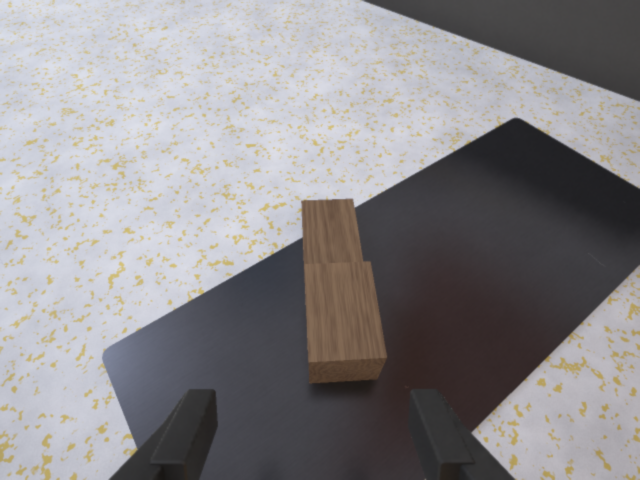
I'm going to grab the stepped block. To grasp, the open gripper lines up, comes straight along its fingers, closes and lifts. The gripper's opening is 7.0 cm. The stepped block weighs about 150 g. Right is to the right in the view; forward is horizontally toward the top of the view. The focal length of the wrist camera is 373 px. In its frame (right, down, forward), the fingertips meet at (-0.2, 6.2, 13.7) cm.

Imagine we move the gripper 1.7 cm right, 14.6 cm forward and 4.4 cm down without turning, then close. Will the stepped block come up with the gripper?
No

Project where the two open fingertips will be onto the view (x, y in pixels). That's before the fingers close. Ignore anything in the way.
(289, 197) and (389, 198)

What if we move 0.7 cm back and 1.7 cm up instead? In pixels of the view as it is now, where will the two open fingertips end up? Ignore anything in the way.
(203, 418) and (422, 418)

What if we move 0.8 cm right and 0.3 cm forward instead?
(240, 399) and (429, 399)
